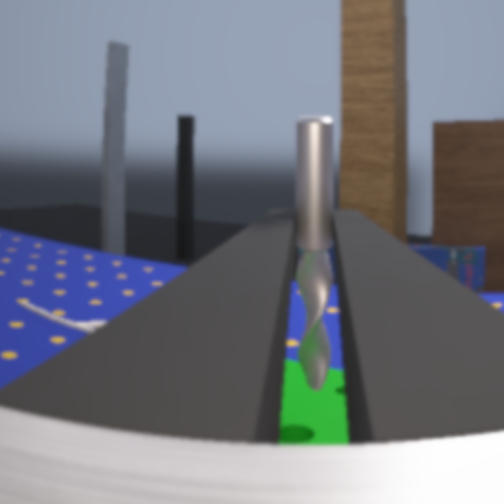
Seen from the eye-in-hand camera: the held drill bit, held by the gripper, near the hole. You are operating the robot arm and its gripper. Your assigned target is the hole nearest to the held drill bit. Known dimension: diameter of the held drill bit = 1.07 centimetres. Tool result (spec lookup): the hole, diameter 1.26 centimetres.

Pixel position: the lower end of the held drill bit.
[313, 382]

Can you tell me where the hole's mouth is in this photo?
[293, 433]

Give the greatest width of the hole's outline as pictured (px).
40 px

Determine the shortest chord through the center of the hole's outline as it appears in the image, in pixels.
18 px

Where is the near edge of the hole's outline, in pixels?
[293, 442]

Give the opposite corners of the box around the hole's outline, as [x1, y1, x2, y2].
[273, 424, 314, 442]

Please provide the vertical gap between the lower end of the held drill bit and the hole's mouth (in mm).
14 mm

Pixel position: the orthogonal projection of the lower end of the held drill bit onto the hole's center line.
[293, 394]

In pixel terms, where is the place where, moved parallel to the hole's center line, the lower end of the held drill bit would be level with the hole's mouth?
[313, 420]

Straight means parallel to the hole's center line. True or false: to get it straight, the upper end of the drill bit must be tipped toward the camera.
False

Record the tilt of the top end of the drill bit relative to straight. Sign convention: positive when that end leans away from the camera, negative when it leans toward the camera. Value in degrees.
-9°

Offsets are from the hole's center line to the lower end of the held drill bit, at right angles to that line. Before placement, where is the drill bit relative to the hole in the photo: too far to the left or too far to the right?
It's too far to the right.

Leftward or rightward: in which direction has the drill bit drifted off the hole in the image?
Rightward

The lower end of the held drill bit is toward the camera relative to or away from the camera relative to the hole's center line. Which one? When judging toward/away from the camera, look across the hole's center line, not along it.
Away

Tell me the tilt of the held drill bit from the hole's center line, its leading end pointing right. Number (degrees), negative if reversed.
0
